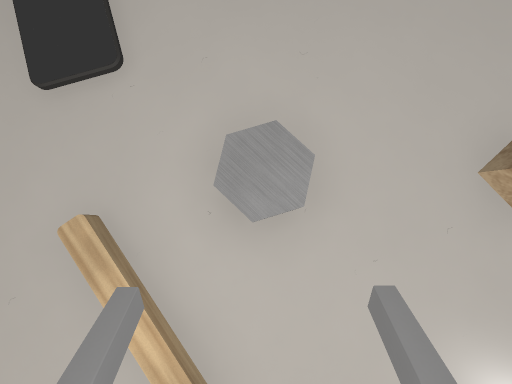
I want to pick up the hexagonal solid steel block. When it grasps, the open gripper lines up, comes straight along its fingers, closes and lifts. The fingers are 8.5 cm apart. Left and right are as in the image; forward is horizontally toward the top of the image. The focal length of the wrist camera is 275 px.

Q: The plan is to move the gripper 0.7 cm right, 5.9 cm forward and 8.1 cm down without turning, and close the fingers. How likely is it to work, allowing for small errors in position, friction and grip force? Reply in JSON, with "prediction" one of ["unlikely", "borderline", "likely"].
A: {"prediction": "likely"}

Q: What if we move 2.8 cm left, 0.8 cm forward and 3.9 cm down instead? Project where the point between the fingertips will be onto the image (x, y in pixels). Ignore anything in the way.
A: (201, 262)

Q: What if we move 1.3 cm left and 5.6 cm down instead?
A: (233, 271)

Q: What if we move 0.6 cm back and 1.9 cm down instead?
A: (255, 299)

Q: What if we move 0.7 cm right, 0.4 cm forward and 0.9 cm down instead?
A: (274, 280)
